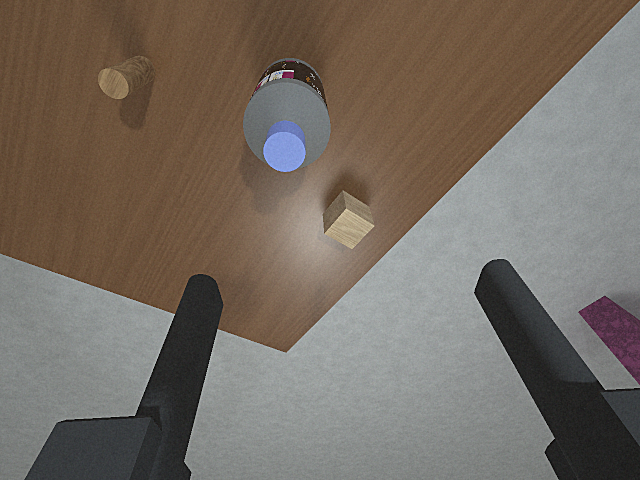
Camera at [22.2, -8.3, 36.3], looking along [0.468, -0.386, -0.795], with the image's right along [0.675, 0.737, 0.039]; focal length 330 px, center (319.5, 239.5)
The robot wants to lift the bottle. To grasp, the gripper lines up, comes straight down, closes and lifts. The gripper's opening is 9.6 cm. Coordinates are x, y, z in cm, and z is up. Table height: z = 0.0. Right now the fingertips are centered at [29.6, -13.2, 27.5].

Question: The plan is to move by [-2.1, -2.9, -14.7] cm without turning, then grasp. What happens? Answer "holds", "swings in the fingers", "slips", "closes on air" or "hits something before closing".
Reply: holds

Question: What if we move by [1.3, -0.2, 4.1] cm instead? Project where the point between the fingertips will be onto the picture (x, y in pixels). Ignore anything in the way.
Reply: [387, 406]

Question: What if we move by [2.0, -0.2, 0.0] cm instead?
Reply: [376, 311]
